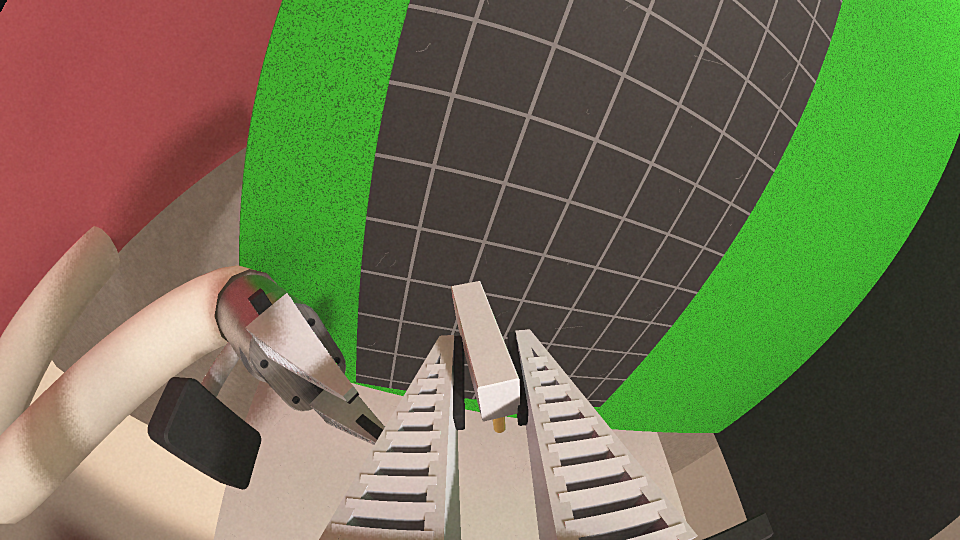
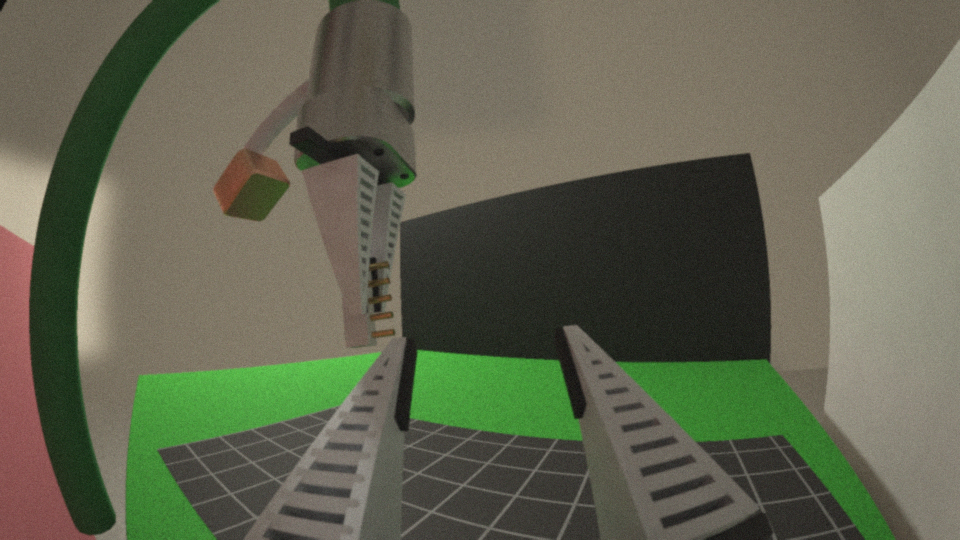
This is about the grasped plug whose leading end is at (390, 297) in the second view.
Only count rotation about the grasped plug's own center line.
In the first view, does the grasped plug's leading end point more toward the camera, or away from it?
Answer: Away

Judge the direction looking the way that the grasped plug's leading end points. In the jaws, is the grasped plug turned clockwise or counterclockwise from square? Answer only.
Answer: Counterclockwise

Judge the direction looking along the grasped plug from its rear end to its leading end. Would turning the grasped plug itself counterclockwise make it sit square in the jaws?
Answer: No

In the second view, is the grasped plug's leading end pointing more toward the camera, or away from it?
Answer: Toward
